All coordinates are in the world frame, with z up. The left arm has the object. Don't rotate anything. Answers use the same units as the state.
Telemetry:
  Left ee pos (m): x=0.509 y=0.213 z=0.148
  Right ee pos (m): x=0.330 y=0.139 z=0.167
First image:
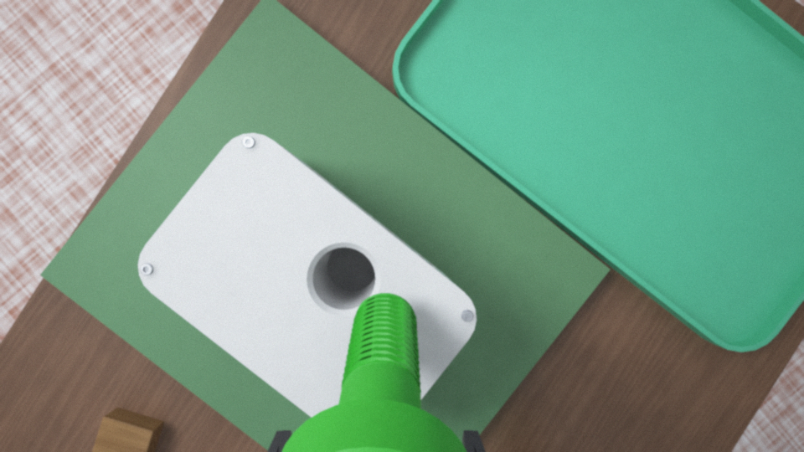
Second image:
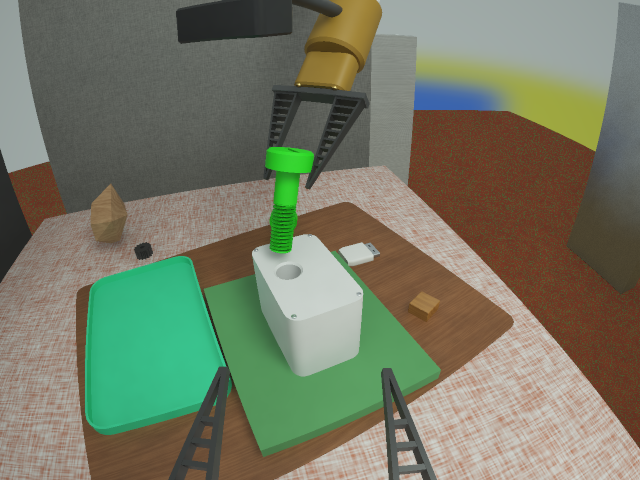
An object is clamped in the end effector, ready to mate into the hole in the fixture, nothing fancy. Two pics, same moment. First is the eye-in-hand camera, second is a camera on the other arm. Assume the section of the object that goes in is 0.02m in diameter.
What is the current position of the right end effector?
x=0.330 y=0.139 z=0.167
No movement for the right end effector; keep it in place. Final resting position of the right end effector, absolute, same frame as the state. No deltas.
x=0.330 y=0.139 z=0.167
